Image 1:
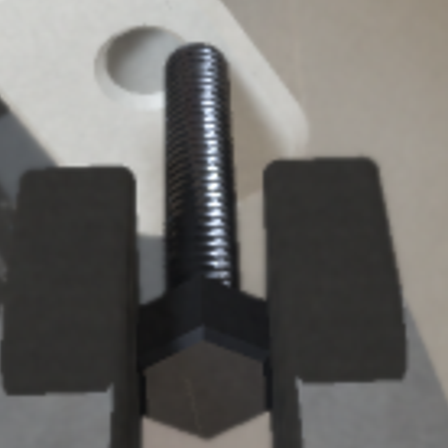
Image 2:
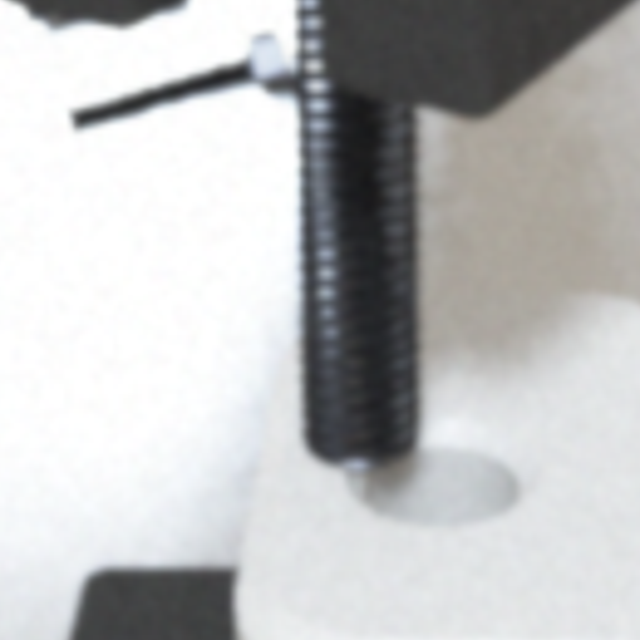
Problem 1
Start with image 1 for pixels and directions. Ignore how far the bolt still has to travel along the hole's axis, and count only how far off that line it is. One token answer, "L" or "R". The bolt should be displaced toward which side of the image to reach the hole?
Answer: L
